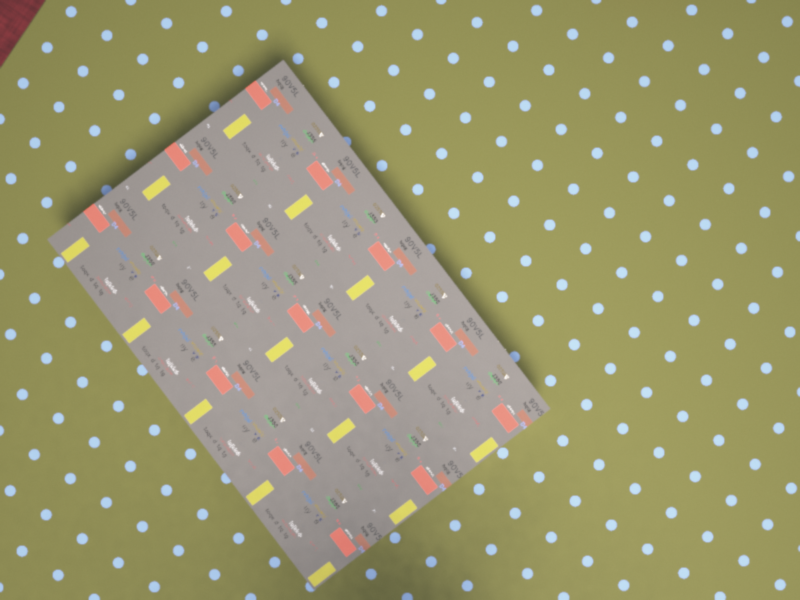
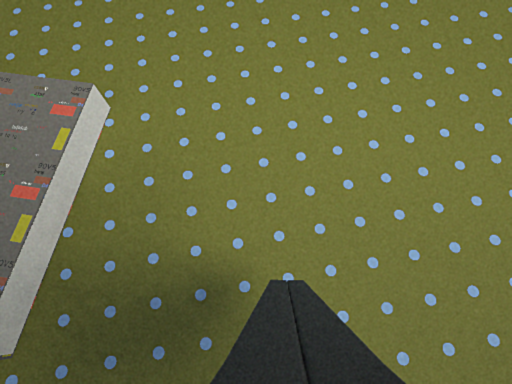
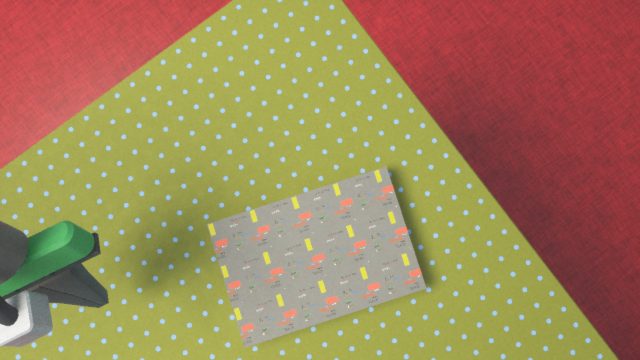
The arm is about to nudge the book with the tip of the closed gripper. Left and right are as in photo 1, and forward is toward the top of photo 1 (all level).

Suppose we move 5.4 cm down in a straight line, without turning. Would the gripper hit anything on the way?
Yes
